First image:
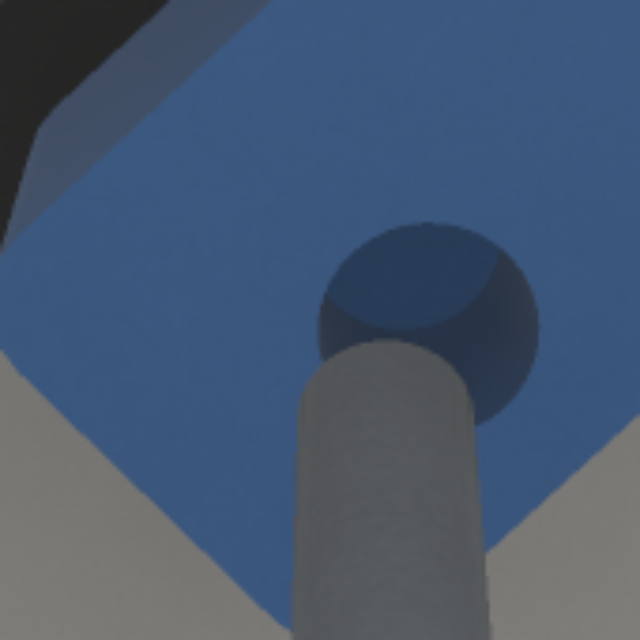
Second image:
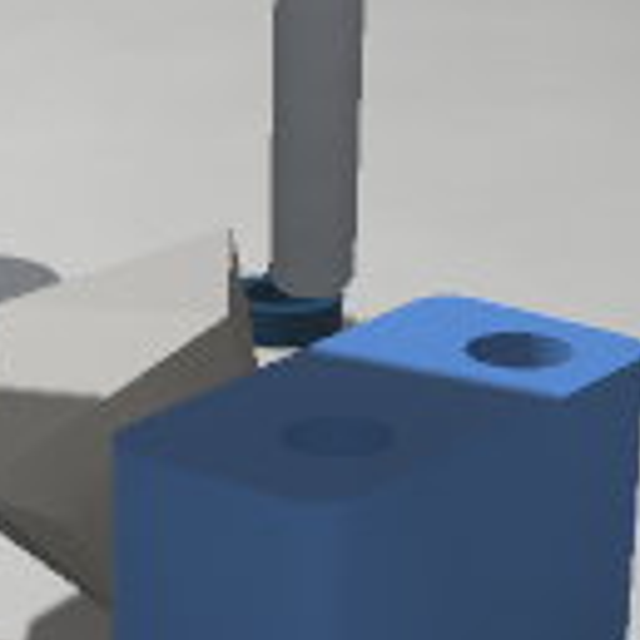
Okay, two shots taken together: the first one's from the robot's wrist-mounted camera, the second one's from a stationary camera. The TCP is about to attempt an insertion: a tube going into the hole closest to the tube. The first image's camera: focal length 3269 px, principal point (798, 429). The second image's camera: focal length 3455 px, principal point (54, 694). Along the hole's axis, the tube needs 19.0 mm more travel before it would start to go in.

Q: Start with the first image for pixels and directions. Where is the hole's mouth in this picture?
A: (429, 331)

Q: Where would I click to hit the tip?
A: (385, 411)

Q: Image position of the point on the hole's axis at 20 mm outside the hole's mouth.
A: (451, 415)

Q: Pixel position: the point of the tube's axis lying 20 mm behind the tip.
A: (390, 589)

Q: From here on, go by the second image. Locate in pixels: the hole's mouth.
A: (338, 436)

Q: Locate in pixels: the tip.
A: (311, 278)

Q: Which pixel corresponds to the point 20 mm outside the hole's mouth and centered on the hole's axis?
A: (343, 269)

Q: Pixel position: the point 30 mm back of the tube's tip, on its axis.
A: (318, 34)

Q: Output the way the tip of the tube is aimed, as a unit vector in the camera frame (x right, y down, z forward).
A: [0.02, 0.80, 0.60]

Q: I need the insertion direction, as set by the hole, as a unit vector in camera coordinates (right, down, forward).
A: [0.01, 0.91, 0.43]

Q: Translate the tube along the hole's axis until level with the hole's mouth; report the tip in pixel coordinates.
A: (307, 437)

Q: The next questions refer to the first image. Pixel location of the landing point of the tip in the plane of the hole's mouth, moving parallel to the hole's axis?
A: (370, 332)

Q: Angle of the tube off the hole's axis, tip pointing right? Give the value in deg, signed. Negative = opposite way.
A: 2.5

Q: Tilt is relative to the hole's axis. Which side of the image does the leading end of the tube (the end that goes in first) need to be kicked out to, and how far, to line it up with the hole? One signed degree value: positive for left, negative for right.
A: 2.5°

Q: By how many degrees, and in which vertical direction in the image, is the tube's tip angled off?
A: 11.4° up

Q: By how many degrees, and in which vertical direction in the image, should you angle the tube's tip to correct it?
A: 11.4° down
